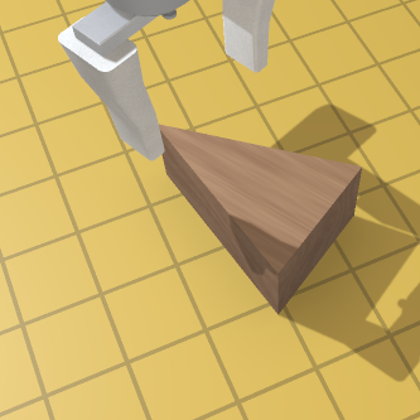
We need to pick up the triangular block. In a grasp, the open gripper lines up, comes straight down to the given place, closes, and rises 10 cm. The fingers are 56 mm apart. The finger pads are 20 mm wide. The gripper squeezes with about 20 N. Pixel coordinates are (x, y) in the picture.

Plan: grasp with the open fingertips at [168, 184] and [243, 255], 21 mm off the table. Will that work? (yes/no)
no
